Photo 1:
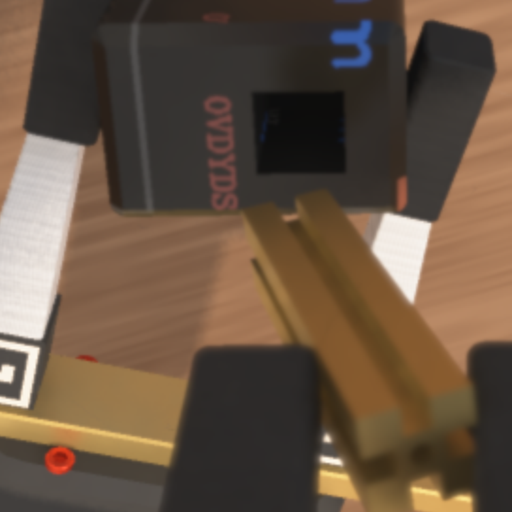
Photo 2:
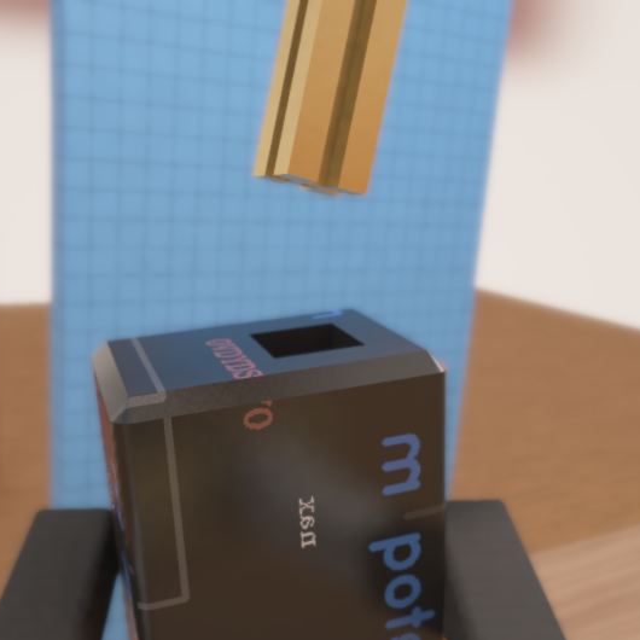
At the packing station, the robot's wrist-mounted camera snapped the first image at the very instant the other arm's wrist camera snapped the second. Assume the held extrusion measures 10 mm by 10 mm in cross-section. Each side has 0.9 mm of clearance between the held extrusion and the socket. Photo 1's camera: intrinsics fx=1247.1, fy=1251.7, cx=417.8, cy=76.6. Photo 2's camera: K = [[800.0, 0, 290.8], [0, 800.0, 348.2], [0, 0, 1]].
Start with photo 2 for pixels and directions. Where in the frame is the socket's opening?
[305, 339]
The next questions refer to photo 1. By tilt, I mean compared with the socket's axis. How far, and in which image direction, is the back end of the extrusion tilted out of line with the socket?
16.3° to the right
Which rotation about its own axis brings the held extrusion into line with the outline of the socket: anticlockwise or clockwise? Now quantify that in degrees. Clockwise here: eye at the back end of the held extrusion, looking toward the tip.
5.7° clockwise
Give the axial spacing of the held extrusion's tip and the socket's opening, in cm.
1.95
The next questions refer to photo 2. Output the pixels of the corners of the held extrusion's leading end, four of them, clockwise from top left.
[252, 176], [287, 173], [366, 195], [326, 196]
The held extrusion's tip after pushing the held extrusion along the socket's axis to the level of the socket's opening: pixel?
[315, 347]
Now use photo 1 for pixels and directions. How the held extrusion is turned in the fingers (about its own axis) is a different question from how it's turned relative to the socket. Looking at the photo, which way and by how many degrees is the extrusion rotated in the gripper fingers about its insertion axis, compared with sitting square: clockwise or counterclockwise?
counterclockwise, 6.8°
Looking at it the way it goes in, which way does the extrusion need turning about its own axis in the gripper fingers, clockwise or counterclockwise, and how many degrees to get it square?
6.8° clockwise
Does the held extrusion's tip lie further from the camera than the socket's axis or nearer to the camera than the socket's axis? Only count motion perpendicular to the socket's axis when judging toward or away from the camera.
Further
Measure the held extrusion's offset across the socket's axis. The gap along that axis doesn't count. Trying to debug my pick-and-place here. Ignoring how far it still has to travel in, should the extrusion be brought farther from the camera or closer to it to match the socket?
Closer
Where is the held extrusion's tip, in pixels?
[290, 238]
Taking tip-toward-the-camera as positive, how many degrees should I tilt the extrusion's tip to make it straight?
9.9 degrees
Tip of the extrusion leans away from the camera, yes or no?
Yes
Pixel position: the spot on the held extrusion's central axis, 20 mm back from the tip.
[337, 314]
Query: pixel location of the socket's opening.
[299, 133]
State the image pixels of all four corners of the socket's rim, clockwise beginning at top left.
[251, 92], [344, 91], [346, 173], [256, 174]
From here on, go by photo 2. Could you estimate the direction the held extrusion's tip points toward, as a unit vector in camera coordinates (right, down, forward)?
[-0.20, 0.98, 0.08]
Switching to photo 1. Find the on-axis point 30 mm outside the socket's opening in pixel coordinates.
[282, 258]
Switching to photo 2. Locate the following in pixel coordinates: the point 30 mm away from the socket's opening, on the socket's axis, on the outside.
[293, 91]
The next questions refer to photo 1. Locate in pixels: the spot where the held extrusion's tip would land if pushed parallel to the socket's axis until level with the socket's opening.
[300, 159]
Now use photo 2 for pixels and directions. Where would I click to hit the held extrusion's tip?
[308, 185]
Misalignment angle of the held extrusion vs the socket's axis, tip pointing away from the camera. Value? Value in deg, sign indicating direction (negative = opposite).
-12.5
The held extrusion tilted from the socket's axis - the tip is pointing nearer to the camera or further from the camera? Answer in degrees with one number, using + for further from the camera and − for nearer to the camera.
-12.5
